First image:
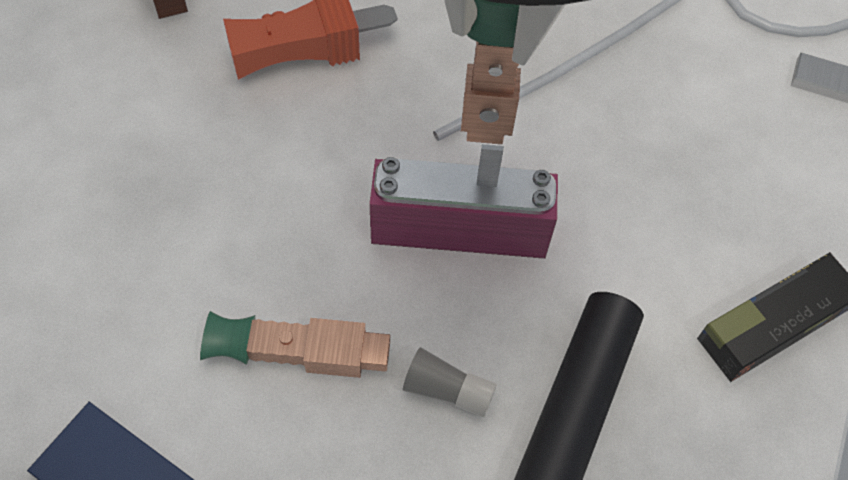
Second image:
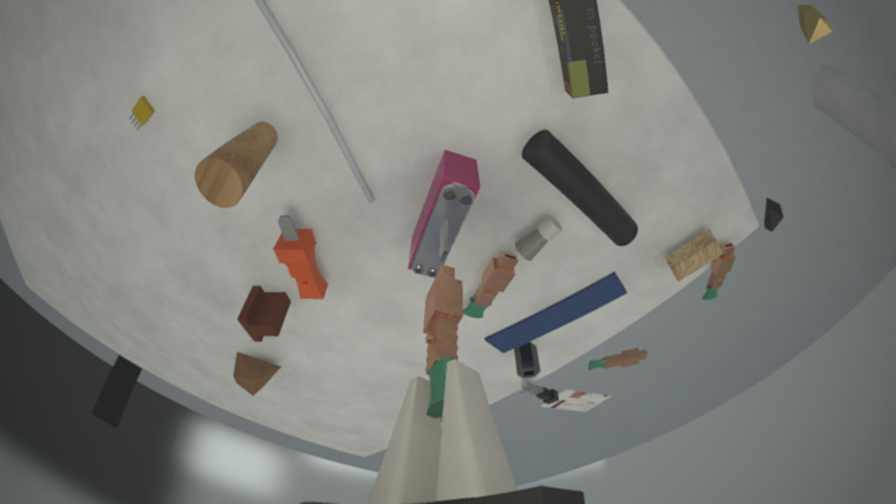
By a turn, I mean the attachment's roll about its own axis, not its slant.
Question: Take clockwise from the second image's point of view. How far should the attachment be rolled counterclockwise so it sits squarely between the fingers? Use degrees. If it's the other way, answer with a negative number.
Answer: -26

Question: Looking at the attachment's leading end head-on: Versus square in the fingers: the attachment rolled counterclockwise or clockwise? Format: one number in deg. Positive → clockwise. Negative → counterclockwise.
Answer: 26

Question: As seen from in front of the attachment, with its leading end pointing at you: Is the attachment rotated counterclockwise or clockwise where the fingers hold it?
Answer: Clockwise
